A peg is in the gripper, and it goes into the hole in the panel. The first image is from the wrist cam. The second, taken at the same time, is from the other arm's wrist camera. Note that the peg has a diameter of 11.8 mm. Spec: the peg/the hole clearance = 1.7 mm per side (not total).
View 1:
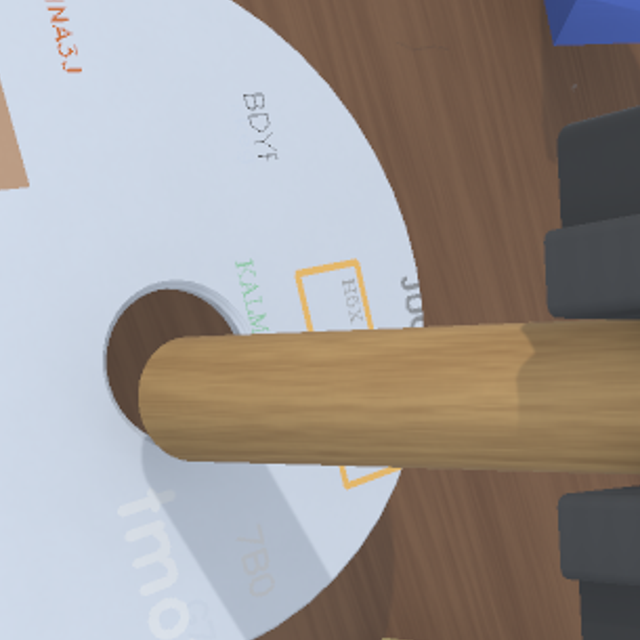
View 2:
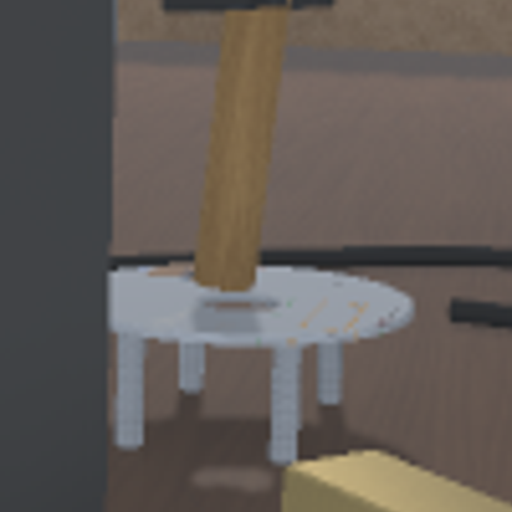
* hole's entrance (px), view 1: (185, 366)
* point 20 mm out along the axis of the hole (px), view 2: (242, 197)
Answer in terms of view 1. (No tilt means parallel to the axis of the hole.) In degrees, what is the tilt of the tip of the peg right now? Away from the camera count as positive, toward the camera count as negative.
-6°
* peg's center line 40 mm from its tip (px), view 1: (534, 397)
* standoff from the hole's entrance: 3.9 mm
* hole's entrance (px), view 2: (239, 301)
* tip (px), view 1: (192, 399)
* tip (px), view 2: (223, 282)
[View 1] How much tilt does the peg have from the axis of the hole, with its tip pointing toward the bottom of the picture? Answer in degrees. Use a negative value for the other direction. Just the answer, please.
-1
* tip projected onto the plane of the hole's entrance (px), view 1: (169, 400)
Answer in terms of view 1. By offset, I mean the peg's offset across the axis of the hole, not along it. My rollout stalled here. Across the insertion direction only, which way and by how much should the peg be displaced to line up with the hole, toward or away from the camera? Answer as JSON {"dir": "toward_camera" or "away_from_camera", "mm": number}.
{"dir": "away_from_camera", "mm": 2.0}
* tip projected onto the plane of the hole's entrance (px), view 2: (222, 303)
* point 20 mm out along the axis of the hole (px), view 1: (315, 358)
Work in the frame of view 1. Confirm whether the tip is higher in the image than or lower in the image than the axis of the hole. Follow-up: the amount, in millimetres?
lower, 3.2 mm
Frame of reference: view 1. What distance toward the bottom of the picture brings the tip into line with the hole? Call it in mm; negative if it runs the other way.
-3.2
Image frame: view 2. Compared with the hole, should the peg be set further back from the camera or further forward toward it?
Further back
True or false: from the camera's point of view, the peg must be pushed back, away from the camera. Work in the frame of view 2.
True
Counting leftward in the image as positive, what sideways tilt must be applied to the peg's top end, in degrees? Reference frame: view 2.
5°
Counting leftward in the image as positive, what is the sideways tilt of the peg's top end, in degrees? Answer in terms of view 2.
-5°
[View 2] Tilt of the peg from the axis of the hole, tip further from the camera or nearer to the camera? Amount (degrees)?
further, 4°
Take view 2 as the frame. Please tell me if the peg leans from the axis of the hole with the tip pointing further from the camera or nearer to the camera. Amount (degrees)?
further, 4°
